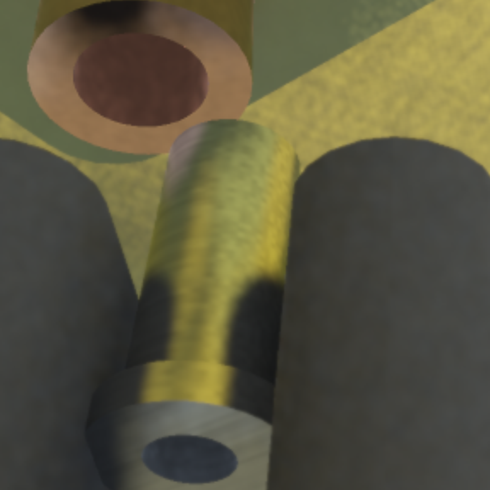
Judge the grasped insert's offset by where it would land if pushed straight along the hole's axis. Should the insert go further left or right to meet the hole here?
left
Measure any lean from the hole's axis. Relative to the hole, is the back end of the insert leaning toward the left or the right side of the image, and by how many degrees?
Toward the left side, 5 degrees
